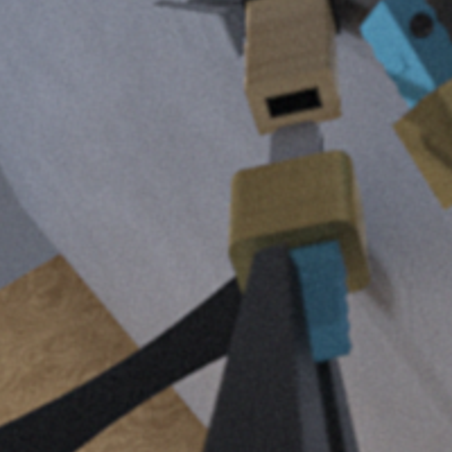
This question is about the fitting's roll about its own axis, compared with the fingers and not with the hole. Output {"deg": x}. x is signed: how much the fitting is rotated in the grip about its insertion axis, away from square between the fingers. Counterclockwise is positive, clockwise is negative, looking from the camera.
{"deg": -7.6}
